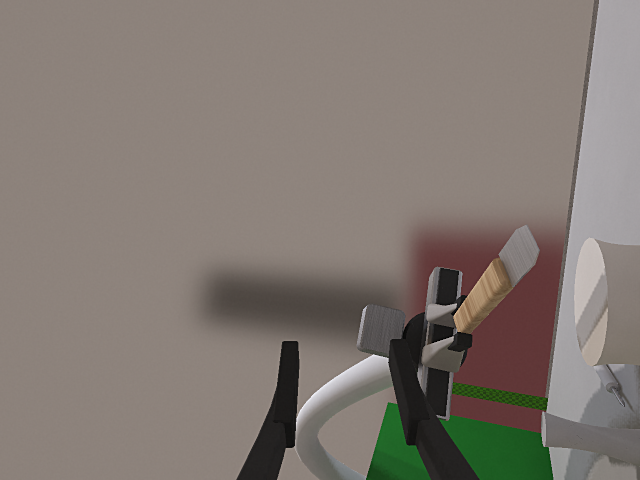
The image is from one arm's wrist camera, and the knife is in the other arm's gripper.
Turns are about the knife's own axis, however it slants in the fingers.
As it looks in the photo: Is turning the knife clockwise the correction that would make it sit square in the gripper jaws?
Yes
